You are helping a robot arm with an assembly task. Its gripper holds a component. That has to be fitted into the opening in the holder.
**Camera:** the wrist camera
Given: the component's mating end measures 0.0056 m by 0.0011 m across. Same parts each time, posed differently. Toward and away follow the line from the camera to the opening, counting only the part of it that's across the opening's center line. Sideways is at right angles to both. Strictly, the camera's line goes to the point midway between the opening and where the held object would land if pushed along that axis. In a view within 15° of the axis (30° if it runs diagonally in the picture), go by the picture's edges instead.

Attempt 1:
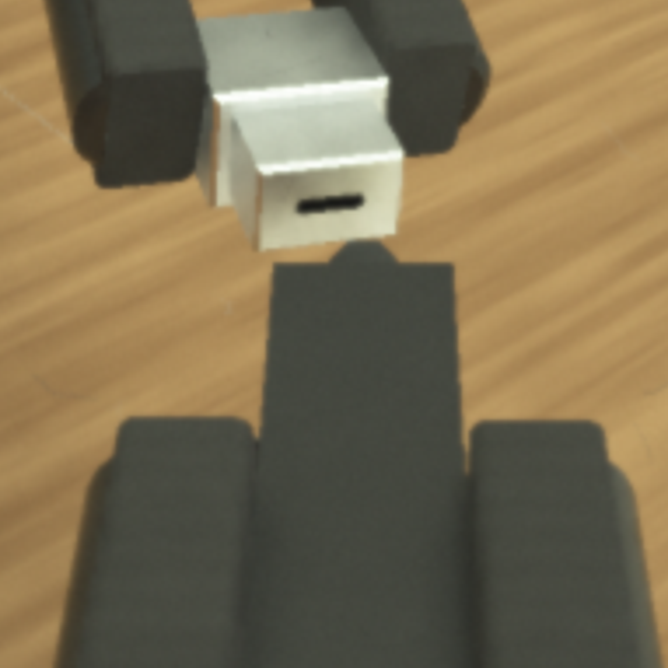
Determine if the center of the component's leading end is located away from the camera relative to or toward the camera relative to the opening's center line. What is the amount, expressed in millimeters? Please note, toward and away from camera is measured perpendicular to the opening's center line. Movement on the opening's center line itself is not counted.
1 mm away
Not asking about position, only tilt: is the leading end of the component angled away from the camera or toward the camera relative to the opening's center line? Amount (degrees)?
8° away

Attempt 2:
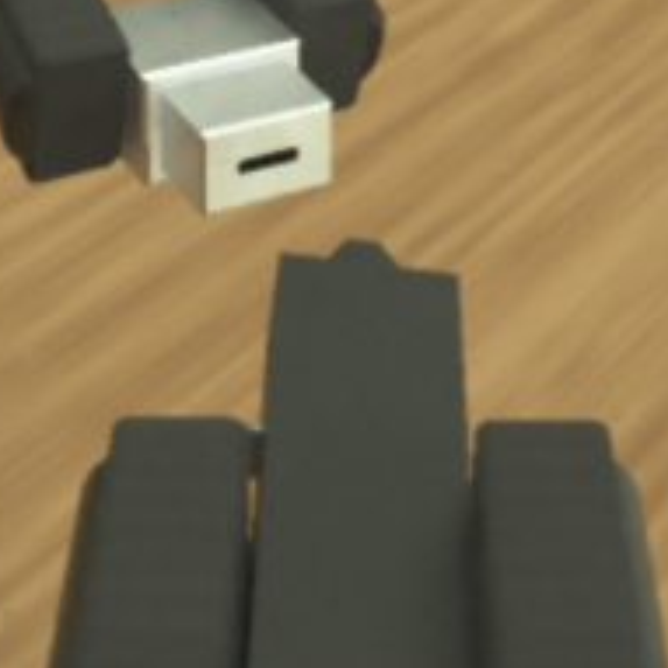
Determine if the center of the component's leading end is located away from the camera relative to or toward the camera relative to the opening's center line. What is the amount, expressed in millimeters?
1 mm away

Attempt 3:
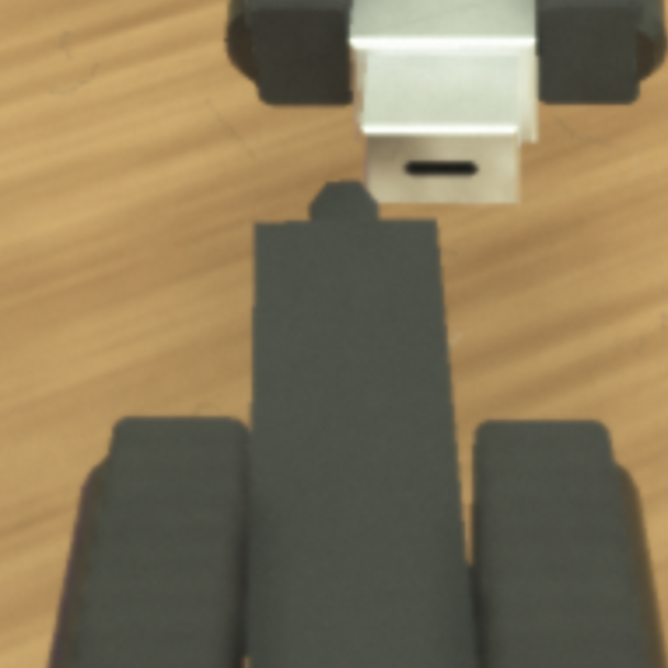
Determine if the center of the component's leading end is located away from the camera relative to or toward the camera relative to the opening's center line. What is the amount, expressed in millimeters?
1 mm away
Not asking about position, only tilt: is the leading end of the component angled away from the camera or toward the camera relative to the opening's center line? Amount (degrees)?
0°

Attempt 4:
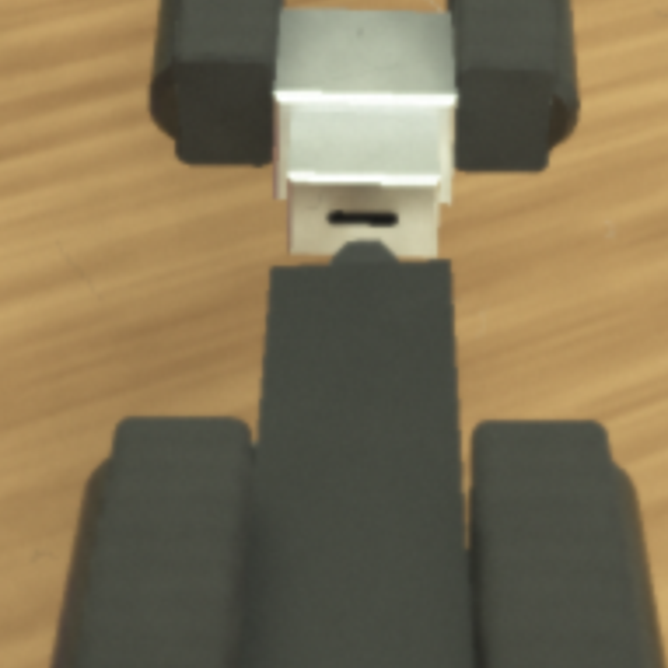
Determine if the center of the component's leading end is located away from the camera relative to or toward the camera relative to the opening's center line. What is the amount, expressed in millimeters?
0 mm
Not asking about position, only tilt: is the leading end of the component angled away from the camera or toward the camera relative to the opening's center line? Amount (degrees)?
4° away

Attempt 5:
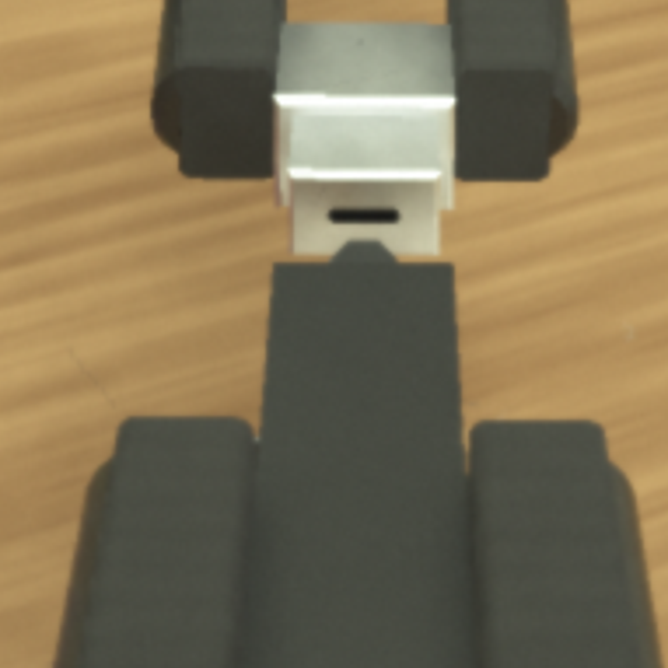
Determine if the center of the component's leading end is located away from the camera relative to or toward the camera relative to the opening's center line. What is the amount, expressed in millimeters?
0 mm
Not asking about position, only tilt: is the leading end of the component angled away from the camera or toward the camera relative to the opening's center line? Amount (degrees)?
0°

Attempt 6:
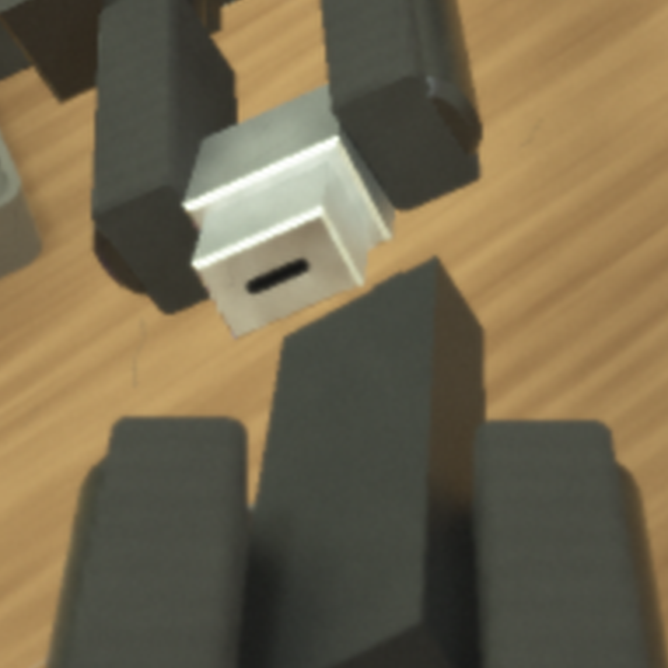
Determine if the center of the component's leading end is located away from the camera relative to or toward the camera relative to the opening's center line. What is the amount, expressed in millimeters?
5 mm toward
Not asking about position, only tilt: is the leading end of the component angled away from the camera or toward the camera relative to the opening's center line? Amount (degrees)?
0°

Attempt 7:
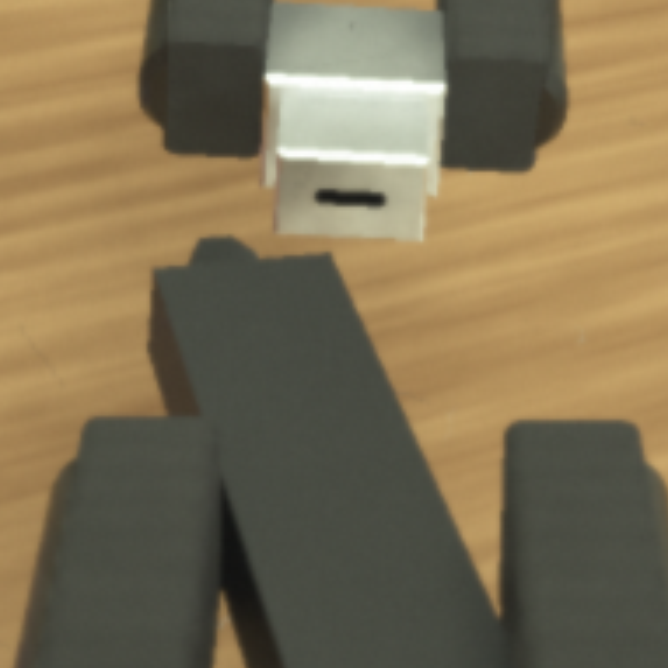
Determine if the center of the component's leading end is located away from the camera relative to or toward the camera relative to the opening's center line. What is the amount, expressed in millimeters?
2 mm away
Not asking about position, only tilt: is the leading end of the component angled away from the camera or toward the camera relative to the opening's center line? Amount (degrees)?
1° toward

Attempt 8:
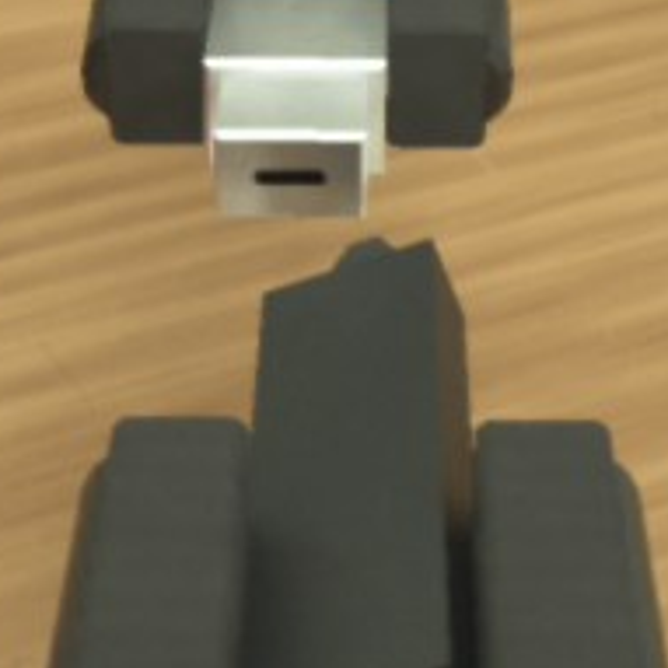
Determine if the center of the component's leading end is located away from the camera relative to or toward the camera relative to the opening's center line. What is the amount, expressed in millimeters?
4 mm away
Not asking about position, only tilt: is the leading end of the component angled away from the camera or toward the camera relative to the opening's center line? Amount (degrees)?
0°
